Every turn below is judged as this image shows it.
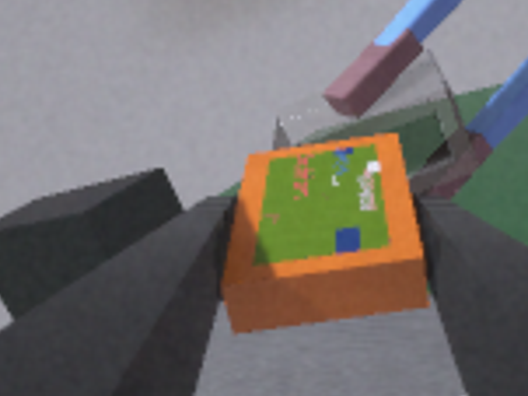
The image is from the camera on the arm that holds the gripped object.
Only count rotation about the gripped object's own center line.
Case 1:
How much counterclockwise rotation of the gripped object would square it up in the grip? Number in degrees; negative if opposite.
-9
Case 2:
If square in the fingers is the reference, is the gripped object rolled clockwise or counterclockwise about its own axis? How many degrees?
counterclockwise, 9 degrees
